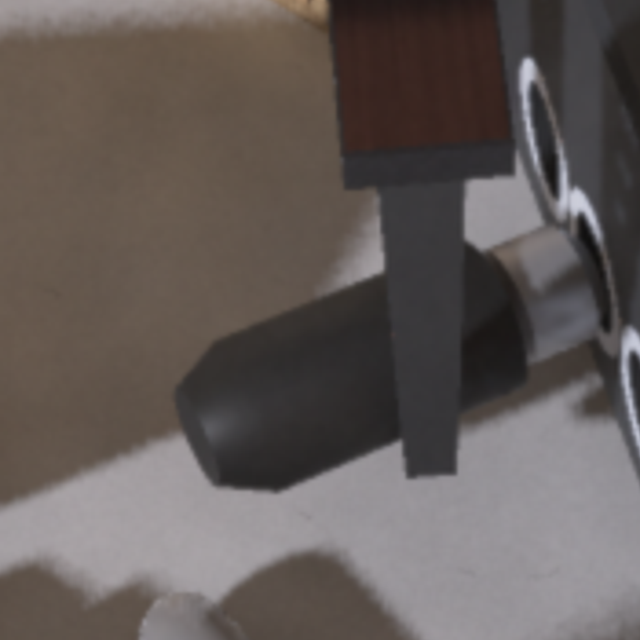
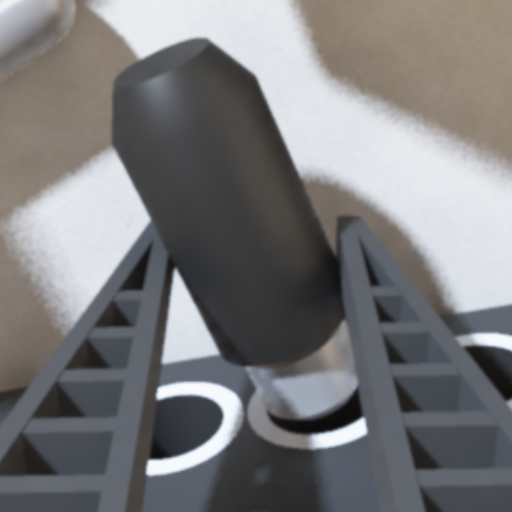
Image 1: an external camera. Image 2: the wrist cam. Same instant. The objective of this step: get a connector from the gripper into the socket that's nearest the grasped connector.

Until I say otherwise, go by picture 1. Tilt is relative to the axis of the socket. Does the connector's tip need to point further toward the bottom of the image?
Yes
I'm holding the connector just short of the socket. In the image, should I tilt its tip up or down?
Down
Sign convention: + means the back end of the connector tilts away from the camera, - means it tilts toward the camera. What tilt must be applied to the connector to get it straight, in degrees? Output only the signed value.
+7.4
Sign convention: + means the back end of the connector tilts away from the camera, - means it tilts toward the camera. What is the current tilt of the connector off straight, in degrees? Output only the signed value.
-7.4
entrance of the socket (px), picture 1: [594, 272]
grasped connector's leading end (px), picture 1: [585, 274]
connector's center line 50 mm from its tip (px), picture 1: [239, 419]
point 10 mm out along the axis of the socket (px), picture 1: [521, 289]
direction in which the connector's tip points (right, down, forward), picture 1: [0.88, -0.37, 0.30]
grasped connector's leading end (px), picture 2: [319, 394]
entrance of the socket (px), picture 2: [321, 400]
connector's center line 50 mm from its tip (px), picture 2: [180, 101]
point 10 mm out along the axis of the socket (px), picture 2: [309, 345]
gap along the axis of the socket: 1.3 mm
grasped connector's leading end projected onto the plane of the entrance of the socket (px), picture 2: [320, 401]
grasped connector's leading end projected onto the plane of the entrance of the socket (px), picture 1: [594, 272]
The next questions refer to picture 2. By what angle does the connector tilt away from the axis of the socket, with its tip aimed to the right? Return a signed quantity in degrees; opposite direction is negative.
11.9
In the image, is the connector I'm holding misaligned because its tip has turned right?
Yes
